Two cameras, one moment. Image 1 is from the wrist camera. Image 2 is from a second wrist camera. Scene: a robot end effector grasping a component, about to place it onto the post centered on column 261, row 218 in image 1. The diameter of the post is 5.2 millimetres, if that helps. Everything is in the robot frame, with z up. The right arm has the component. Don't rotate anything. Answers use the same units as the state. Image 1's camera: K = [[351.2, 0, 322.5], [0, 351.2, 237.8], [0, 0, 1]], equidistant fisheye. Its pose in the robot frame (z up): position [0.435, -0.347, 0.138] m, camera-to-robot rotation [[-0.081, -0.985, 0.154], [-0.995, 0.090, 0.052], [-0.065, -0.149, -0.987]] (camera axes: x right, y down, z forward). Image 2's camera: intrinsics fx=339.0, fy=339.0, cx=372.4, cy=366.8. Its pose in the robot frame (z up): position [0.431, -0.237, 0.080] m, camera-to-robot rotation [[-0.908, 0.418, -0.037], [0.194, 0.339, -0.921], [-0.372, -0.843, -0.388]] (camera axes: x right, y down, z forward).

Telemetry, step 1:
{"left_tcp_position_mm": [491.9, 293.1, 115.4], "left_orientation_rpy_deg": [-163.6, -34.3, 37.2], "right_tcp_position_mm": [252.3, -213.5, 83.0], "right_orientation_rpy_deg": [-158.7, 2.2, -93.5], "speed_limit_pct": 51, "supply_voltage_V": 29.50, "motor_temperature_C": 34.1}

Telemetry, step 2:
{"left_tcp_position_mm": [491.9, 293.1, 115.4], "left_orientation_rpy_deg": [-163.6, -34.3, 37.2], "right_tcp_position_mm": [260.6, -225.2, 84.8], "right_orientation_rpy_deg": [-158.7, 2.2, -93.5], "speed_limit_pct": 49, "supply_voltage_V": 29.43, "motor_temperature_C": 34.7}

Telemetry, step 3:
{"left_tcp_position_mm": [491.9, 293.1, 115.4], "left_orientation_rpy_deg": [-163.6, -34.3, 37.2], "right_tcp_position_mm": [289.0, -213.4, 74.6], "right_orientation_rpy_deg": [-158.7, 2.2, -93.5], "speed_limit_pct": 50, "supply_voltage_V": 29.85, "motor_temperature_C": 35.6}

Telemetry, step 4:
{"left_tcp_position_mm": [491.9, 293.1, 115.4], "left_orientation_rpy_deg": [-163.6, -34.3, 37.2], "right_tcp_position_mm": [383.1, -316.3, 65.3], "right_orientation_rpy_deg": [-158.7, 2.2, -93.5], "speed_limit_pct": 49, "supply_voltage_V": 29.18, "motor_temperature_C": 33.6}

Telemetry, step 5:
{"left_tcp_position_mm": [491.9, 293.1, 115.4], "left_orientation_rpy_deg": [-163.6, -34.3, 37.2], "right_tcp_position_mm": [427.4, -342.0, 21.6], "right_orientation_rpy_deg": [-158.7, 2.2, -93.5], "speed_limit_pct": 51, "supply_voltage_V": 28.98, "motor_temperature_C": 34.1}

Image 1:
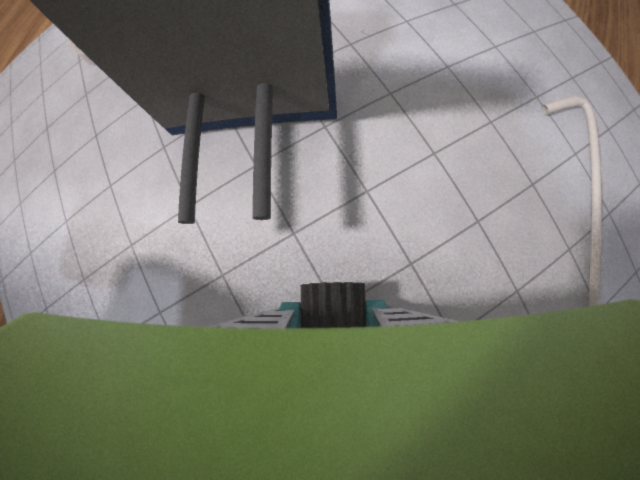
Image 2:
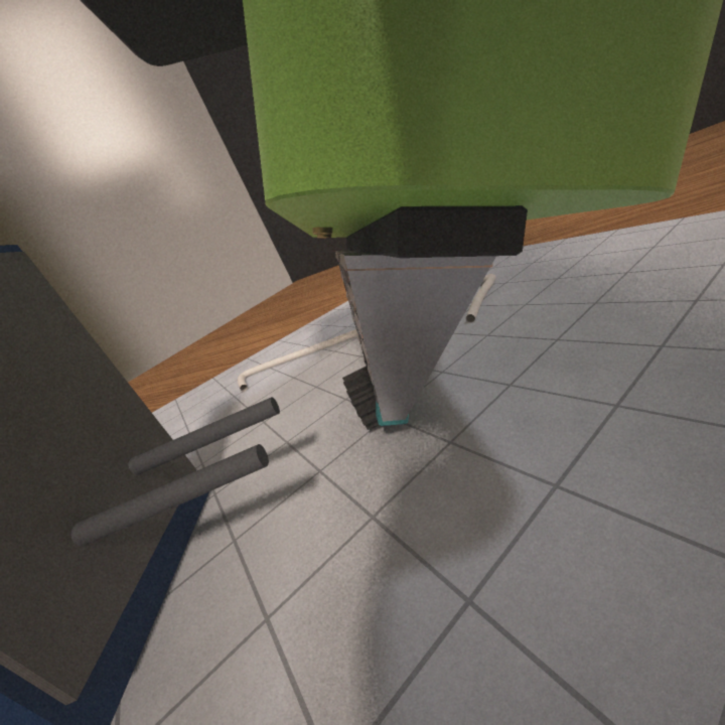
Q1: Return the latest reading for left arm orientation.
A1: [-163.6, -34.3, 37.2]
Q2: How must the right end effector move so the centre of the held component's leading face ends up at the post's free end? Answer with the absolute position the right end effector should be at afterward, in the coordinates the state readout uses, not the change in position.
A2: [446.8, -324.6, 40.6]
